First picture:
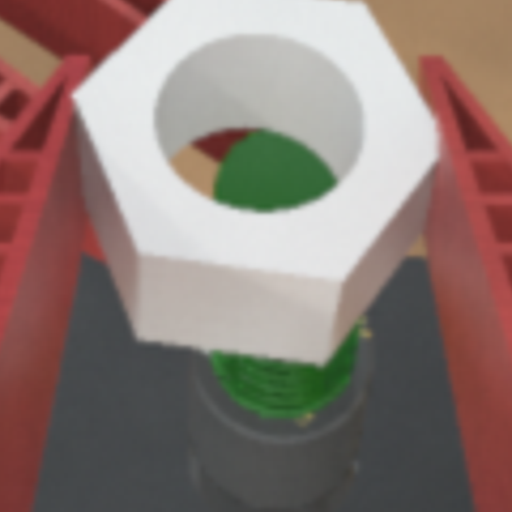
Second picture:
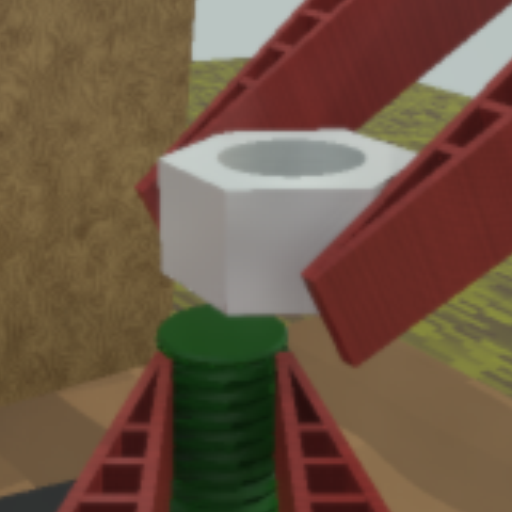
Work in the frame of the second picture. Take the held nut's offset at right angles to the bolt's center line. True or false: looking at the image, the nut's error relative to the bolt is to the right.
True
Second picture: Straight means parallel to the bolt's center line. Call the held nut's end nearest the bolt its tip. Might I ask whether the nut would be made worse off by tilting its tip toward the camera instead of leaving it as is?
Yes
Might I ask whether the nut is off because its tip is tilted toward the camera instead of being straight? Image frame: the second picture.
Yes
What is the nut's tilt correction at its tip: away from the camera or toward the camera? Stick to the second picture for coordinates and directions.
The tip needs 2° away from the camera.
